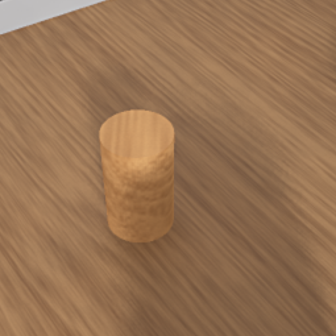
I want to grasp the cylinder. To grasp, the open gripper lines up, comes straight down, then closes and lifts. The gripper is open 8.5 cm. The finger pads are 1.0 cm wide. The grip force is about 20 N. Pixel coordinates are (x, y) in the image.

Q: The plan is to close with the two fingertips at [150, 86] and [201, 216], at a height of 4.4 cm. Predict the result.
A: It slips out as the fingers close.
